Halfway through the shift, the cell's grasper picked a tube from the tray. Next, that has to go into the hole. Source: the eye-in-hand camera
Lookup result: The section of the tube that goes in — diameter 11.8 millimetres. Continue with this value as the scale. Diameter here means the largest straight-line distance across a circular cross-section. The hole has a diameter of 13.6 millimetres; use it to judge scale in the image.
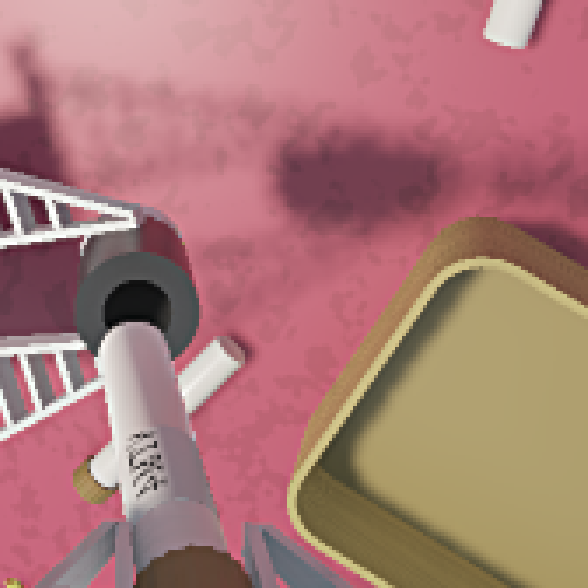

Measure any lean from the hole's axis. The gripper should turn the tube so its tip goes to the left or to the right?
So the tip goes to the right.
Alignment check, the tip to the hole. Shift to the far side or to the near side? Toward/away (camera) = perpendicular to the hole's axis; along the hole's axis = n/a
far side
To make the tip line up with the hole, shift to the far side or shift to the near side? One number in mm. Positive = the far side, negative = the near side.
+1.2
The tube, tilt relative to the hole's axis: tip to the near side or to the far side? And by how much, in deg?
6° to the near side
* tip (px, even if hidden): (133, 350)
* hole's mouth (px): (137, 312)
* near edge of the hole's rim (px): (135, 279)
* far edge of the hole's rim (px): (139, 345)
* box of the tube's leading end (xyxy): [103, 322, 163, 377]
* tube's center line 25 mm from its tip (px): (150, 422)
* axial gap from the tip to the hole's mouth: 24.3 mm
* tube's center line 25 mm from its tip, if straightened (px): (136, 407)
